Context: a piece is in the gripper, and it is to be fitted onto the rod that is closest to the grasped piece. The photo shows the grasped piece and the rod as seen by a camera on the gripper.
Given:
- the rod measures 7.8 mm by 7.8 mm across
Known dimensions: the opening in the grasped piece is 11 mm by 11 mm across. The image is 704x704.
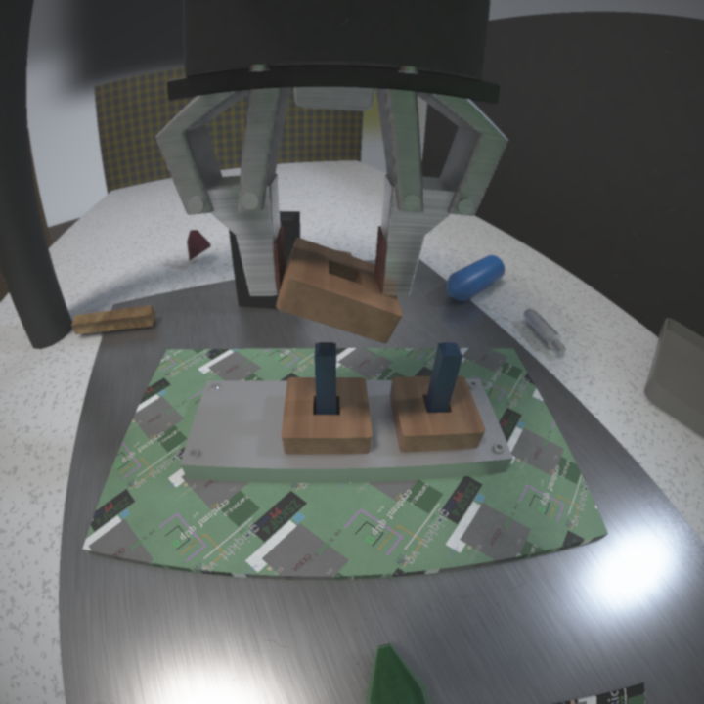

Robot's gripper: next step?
Swing the piece's back end 21° to the left, pivoting on its bottom. Move the piece 2.5 mm to the left and 1.4 mm further from the camera. Then guide it straight on.
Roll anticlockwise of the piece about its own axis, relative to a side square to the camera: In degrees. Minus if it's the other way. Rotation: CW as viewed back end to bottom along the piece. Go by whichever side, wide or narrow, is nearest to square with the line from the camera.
11
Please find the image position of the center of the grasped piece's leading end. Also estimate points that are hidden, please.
(332, 299)
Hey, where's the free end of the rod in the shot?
(325, 345)
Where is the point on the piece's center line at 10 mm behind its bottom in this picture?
(344, 273)
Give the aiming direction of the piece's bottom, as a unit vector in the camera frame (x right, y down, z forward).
[-0.39, 0.75, 0.53]
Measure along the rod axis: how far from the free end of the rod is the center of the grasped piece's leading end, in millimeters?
19.5 mm
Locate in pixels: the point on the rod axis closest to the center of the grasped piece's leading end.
(325, 297)
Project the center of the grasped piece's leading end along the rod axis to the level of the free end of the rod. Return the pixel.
(332, 348)
